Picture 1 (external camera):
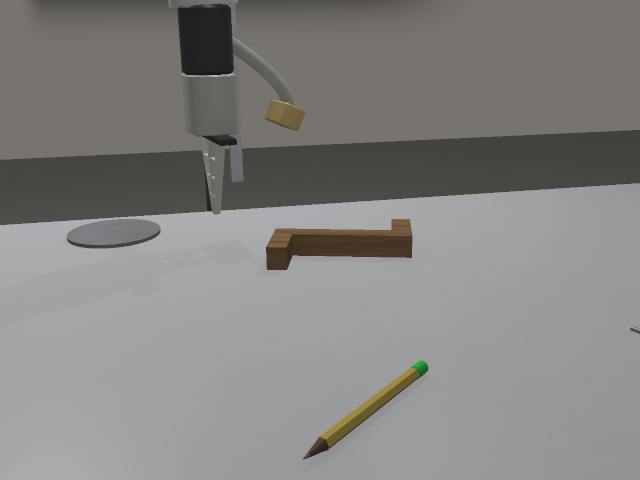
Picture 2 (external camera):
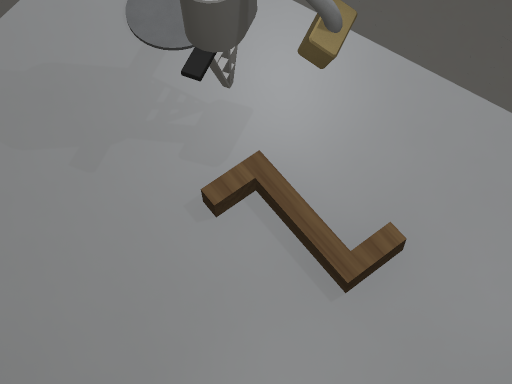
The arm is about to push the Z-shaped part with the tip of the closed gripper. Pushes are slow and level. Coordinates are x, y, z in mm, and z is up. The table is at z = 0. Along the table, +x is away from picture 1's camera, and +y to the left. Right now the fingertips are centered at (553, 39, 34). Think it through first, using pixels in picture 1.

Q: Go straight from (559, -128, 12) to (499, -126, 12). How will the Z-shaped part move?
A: Center of mass: (342, 242)
Path: (373, 229) to (376, 246)
Looking along the push, its line passes 33 mm left of the center of mass.
Pushing on the left turns it clockwise.
Answer: It slides, and turns clockwise by about 20° (seen from above).
